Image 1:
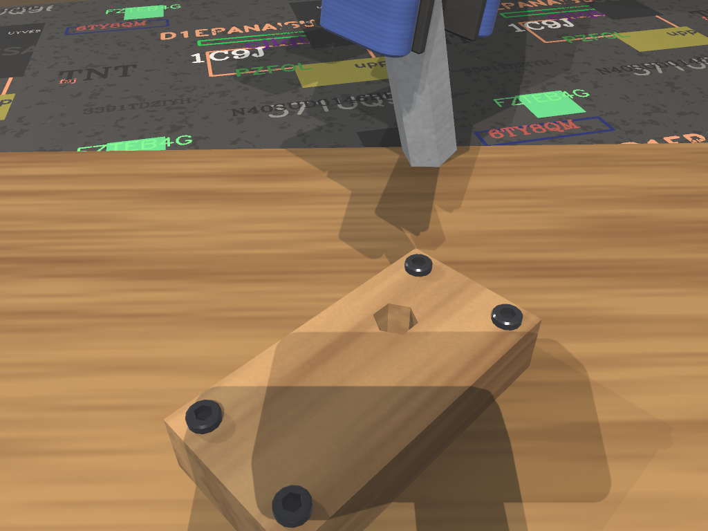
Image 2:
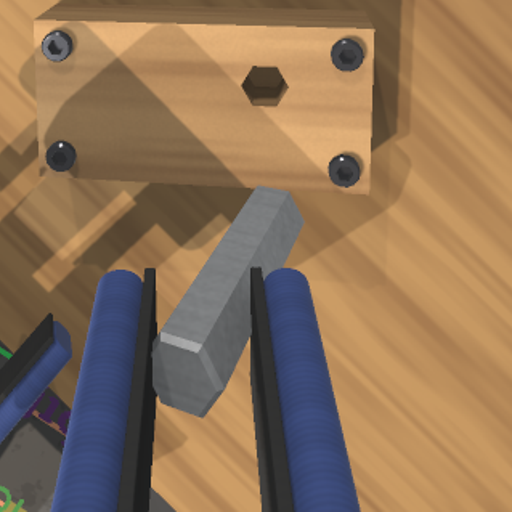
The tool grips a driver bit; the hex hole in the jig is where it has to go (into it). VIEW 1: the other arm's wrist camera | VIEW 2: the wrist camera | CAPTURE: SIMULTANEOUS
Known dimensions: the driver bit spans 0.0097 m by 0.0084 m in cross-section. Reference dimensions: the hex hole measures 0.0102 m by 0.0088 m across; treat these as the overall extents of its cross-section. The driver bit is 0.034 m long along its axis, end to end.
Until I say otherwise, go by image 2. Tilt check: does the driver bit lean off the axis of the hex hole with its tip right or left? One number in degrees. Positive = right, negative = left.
16
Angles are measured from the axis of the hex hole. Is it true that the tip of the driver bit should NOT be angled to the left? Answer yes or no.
no
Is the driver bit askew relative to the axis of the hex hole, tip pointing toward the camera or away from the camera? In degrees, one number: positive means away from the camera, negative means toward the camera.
0
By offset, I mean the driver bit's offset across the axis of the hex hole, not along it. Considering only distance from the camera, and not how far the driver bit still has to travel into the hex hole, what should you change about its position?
Move it closer to the camera
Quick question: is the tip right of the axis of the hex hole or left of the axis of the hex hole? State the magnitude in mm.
2.4 mm right
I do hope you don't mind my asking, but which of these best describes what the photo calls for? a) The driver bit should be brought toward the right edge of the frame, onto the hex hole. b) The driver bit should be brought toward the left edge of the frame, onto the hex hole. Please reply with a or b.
b
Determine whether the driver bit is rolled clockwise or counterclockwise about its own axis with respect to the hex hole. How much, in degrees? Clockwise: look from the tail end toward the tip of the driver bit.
0°
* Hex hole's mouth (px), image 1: (395, 318)
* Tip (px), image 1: (429, 152)
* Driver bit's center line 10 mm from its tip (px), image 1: (422, 106)
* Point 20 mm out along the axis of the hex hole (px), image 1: (399, 247)
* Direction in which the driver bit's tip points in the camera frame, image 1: [0.20, 0.61, 0.77]
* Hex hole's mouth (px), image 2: (264, 86)
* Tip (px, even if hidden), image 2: (274, 212)
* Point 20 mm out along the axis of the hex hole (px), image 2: (262, 125)
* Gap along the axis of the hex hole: 42.1 mm
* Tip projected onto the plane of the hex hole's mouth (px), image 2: (275, 104)
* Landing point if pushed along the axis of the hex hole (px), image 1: (415, 322)
